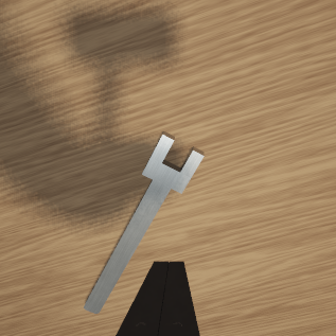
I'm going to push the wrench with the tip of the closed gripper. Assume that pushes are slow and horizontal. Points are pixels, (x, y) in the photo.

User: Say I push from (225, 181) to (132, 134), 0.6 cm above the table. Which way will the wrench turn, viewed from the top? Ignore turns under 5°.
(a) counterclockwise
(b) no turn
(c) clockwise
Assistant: a
